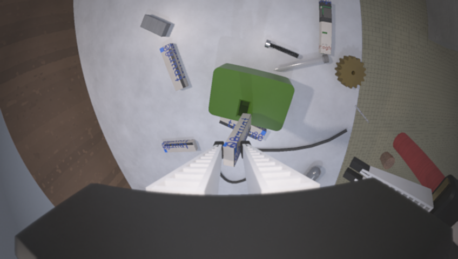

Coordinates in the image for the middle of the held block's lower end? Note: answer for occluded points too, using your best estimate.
(247, 121)
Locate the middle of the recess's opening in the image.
(243, 109)
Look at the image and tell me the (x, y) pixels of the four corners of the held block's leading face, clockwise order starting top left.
(243, 113), (251, 114), (250, 128), (243, 127)
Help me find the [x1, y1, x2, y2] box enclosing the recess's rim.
[237, 100, 249, 118]
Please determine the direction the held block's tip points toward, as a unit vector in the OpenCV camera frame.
[0.30, -0.46, 0.84]
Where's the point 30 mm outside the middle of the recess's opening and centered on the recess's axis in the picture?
(240, 118)
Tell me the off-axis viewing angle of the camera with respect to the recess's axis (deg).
23.5
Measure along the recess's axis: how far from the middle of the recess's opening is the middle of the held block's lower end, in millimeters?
Unclear at this size: probably 0 to 24 mm. A closer look would help.
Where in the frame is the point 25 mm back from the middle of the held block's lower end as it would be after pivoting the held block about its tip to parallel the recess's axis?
(244, 130)
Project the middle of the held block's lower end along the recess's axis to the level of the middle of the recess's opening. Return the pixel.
(248, 116)
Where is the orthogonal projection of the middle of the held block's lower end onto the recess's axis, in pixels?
(241, 113)
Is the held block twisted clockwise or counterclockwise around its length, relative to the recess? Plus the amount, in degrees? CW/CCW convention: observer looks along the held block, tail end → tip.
10.8° counterclockwise
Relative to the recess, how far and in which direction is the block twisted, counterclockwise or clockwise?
It's twisted 10.8° counterclockwise.
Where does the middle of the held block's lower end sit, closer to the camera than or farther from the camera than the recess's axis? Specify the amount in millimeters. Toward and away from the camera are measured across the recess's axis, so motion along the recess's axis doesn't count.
8.6 mm farther
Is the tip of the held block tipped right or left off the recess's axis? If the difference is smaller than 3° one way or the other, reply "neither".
Right
